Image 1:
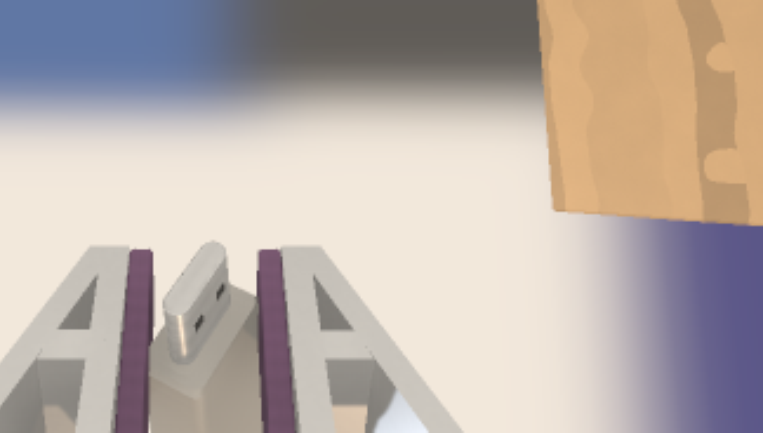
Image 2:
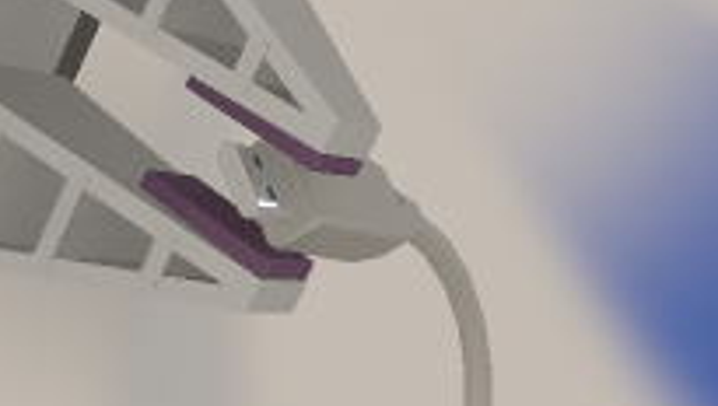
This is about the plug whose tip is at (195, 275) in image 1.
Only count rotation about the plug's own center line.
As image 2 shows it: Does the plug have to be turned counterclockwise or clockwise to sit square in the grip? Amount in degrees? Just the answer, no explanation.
counterclockwise, 31°
